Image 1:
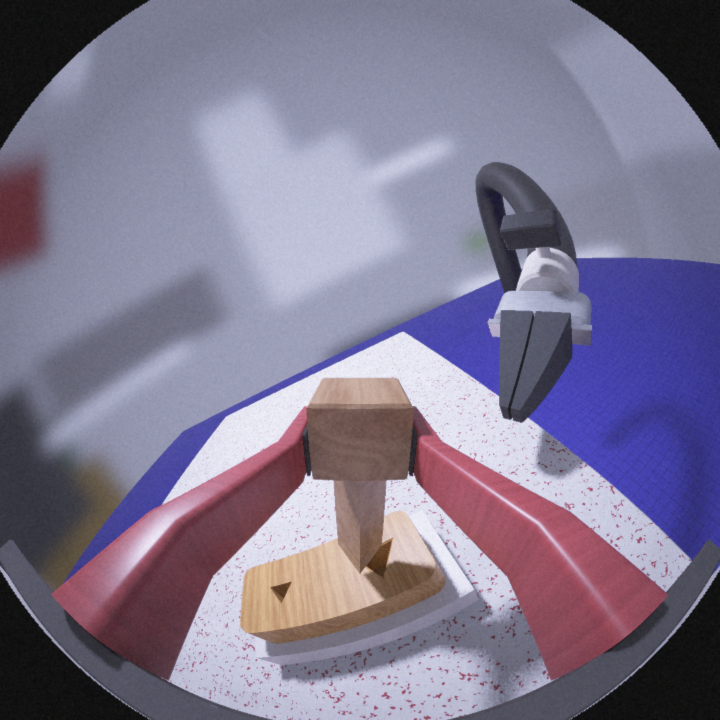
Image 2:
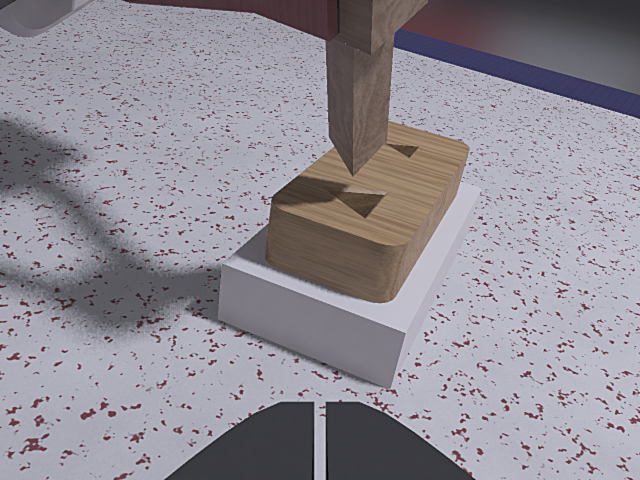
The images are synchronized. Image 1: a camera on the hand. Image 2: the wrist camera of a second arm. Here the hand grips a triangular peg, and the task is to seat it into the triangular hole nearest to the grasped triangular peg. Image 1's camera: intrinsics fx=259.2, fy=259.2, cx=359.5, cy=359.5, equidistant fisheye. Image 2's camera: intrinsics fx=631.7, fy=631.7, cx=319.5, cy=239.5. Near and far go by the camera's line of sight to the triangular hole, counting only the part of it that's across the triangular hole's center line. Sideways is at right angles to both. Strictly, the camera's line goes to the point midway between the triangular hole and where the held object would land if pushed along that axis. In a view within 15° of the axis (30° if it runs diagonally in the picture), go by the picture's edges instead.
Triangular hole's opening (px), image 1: (375, 557)
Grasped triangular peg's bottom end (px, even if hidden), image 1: (360, 554)
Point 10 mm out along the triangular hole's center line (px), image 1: (367, 549)
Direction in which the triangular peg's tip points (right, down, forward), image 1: [0.00, 0.98, 0.19]
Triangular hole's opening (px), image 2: (358, 198)
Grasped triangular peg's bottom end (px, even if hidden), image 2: (356, 152)
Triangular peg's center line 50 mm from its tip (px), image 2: (357, 33)
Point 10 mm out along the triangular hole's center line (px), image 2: (363, 173)
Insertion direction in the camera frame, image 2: [-0.14, 0.85, 0.51]
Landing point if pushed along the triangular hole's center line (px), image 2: (348, 191)
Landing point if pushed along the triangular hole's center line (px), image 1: (373, 566)

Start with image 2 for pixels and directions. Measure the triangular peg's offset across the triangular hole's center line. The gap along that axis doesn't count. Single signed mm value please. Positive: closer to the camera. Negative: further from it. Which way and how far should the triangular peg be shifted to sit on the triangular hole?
4

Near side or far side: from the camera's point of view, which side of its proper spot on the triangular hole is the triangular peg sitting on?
Far side

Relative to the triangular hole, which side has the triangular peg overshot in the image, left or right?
Left

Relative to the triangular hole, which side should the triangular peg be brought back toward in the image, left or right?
Right

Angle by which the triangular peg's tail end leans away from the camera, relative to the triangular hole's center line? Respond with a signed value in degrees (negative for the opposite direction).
-25

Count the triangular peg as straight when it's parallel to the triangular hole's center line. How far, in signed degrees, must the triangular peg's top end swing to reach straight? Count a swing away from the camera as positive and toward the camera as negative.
+25°

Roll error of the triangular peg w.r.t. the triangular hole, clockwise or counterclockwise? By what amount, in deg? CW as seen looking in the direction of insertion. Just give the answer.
Clockwise, 13°

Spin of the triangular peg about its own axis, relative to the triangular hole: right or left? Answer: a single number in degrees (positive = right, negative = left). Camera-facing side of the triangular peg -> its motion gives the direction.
-13

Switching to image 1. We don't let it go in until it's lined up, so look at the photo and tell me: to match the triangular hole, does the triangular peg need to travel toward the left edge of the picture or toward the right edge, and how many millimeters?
Toward the right edge, 4 mm

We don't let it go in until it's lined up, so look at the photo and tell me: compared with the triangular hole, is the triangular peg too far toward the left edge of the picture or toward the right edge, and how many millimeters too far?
Toward the left edge, 4 mm
